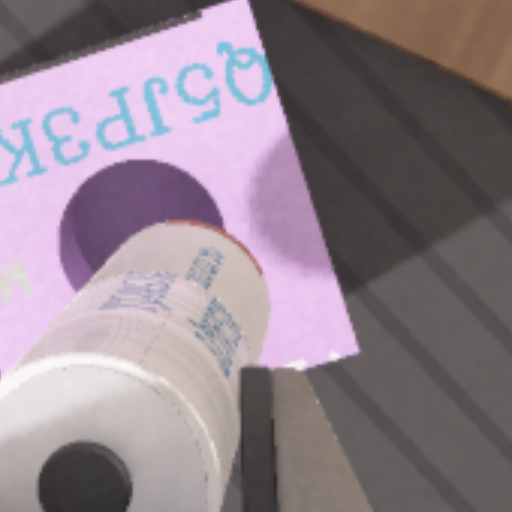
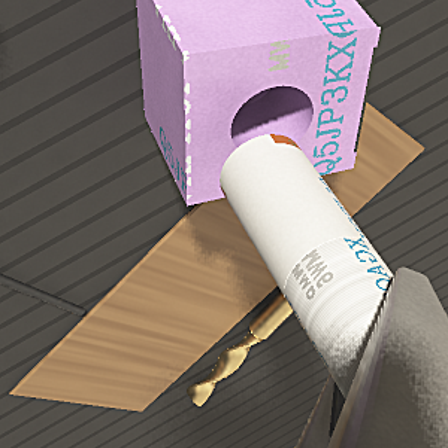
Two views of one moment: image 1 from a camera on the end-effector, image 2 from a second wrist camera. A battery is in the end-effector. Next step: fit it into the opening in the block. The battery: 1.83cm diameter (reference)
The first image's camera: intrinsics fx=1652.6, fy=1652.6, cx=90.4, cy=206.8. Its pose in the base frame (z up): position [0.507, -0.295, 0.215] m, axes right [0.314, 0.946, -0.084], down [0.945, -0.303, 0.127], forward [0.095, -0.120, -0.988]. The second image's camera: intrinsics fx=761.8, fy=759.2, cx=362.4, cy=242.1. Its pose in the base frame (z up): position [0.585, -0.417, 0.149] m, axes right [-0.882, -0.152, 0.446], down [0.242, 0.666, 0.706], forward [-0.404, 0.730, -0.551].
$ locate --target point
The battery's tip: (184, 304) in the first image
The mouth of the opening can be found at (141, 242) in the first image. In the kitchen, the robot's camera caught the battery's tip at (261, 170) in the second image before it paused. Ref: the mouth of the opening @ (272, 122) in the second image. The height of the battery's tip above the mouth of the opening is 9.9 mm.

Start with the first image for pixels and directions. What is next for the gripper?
Swing the battery's back end 4° right, pivoting on its leading end. Move the battery 5.1 mm left and 5.1 mm toward the top of the picture. Then guide it straight in.
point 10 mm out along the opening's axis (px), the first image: (136, 256)
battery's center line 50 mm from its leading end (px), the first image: (117, 427)
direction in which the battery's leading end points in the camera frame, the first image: [0.16, -0.13, 0.98]
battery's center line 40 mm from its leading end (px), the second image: (351, 305)
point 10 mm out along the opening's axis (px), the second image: (291, 152)
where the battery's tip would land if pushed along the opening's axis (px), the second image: (243, 139)
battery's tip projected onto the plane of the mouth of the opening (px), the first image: (186, 288)
